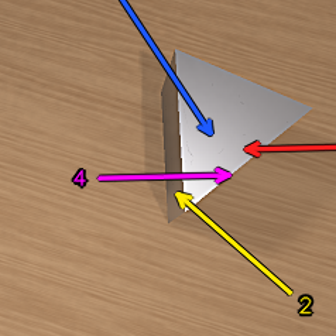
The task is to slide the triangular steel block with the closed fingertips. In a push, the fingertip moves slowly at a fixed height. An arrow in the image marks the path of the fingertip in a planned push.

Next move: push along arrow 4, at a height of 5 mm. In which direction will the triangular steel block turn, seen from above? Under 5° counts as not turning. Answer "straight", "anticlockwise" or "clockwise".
anticlockwise
